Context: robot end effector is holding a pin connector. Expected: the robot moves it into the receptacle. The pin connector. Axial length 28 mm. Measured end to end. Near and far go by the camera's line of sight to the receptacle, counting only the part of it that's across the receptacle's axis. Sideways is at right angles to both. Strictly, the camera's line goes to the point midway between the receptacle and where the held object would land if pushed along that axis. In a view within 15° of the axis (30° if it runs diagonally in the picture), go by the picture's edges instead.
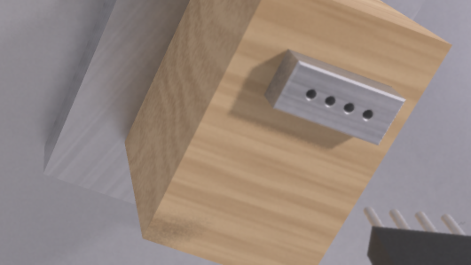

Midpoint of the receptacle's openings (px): [340, 105]
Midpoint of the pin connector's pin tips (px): [406, 214]
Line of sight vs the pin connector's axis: 36.4 degrees
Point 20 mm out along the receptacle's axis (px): [400, 170]
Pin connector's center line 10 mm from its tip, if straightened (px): [446, 261]
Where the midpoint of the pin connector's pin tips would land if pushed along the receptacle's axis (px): [353, 151]
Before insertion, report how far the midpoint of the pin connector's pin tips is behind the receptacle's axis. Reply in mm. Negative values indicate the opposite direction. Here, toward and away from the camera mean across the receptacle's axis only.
9
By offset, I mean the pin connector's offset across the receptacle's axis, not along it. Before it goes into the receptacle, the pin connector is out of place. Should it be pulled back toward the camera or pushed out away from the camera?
Pulled back
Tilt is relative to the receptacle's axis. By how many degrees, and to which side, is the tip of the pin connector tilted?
3.4° to the right
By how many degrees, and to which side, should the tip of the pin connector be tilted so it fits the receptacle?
3.4° to the left
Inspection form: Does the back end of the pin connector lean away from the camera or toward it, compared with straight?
The back end leans 7.3° toward the camera.
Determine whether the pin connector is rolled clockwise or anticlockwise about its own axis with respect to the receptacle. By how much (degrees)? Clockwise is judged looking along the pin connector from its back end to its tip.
Anticlockwise, 19.3 degrees
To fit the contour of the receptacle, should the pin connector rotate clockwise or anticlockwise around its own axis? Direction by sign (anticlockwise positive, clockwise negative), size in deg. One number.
-19.3
